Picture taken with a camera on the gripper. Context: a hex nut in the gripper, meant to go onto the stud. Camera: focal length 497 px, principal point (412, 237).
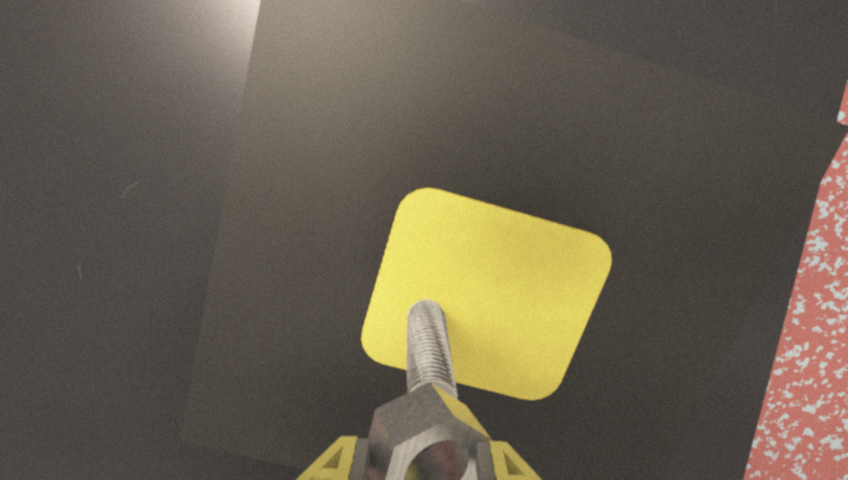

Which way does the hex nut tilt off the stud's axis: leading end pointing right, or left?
left

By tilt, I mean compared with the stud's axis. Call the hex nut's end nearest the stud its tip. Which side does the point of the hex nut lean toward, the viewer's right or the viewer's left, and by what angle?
The viewer's left, 21.5°

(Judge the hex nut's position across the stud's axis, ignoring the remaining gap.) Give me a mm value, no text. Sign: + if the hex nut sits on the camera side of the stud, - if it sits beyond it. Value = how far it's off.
6

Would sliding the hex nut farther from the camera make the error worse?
No

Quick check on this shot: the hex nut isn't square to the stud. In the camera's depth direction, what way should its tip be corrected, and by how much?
Away from the camera, 4.5°
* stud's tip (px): (432, 402)
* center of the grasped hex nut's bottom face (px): (415, 430)
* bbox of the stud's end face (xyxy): [407, 380, 457, 423]
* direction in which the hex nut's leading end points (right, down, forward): [-0.38, -0.33, 0.87]
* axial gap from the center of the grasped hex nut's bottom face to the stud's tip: 1.6 cm
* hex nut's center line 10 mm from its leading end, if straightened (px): (415, 469)
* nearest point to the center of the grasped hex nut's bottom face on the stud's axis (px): (436, 454)
